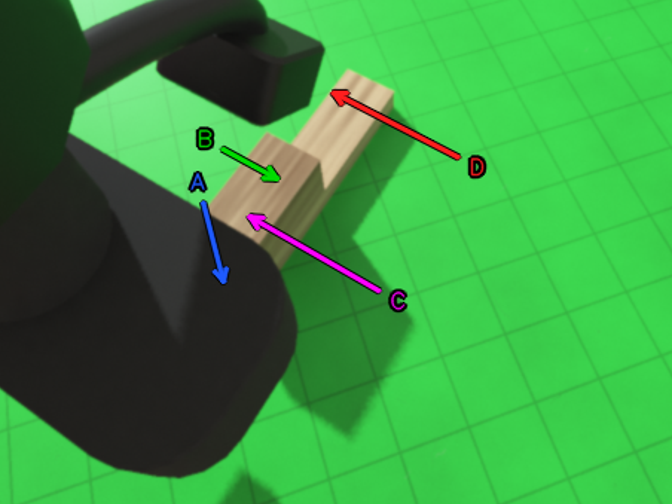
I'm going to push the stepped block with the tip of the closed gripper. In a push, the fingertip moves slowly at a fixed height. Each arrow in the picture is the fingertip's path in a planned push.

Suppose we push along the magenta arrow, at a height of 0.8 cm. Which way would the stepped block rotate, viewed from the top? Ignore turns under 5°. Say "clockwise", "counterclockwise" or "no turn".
clockwise
